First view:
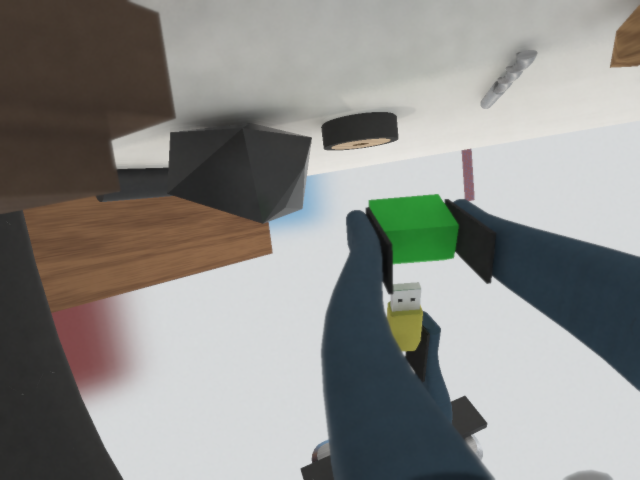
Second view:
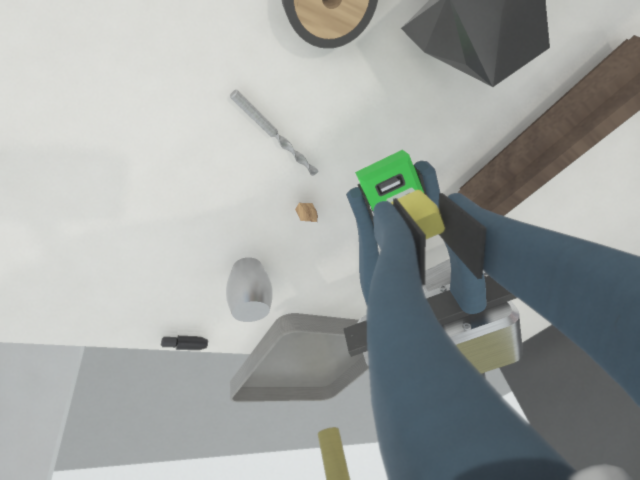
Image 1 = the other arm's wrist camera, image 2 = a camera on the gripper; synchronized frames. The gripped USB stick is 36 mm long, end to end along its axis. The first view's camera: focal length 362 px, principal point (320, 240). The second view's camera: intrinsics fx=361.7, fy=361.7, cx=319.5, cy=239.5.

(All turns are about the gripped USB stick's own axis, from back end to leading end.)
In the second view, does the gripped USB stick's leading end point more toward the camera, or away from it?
away
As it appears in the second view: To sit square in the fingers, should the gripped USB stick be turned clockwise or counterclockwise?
clockwise
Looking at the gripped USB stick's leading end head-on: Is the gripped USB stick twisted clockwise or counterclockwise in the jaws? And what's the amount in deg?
clockwise, 20°
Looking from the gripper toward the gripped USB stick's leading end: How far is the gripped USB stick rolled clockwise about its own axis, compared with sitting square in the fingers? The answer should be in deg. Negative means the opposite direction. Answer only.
-20
